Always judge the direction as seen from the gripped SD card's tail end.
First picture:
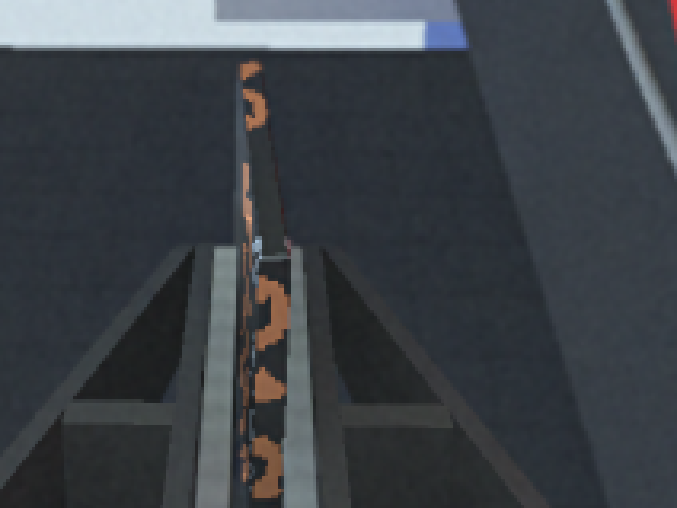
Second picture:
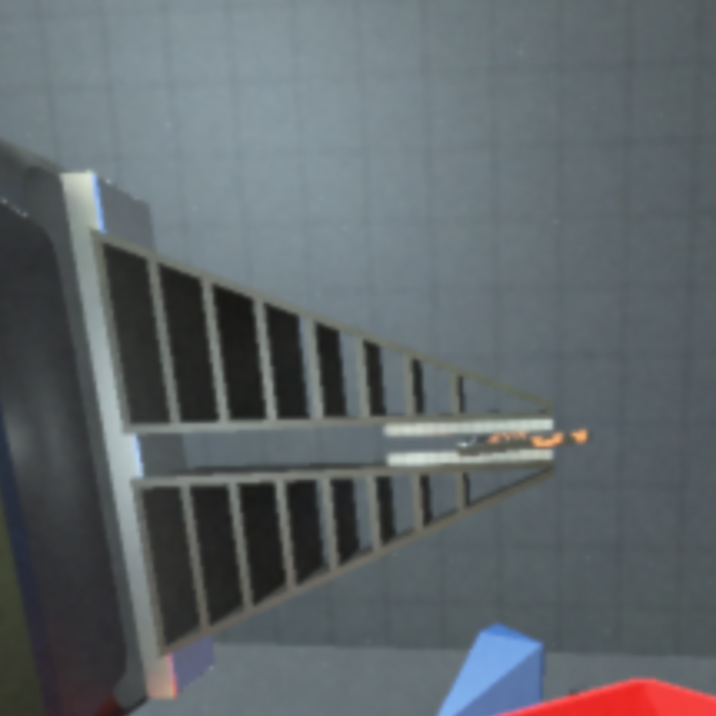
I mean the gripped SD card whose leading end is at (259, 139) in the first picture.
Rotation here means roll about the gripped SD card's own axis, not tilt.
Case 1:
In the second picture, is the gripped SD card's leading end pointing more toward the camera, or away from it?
toward
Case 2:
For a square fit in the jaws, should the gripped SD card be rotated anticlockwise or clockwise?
anticlockwise
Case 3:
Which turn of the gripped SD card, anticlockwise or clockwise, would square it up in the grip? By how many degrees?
anticlockwise, 5°
